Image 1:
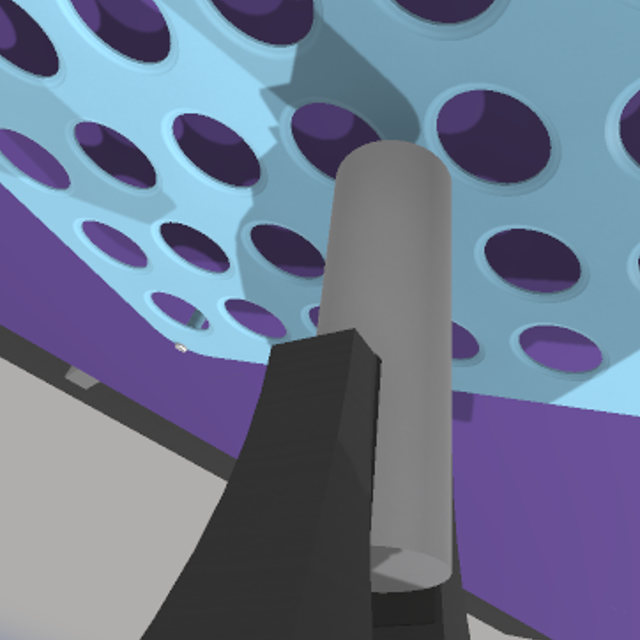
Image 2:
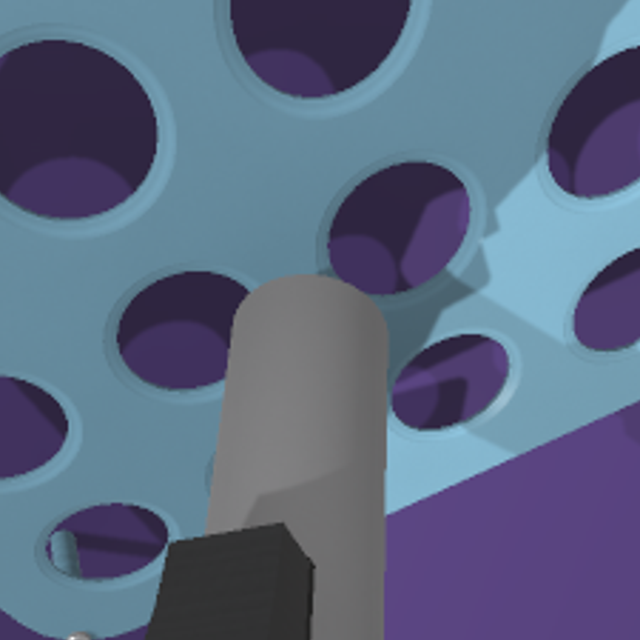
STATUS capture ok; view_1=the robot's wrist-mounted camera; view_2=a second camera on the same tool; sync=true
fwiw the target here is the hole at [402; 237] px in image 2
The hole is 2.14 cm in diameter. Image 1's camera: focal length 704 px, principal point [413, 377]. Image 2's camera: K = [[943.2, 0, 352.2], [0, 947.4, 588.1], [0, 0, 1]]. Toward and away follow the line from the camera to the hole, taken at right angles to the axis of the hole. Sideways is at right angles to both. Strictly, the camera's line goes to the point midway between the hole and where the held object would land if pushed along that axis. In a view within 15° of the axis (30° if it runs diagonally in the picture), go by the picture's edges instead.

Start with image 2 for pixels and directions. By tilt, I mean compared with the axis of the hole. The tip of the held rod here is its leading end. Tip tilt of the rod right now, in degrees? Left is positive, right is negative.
-18°

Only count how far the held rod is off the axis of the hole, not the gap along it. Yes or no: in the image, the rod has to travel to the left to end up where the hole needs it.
No

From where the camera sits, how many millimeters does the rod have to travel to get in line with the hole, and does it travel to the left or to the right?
17.2 mm, to the right
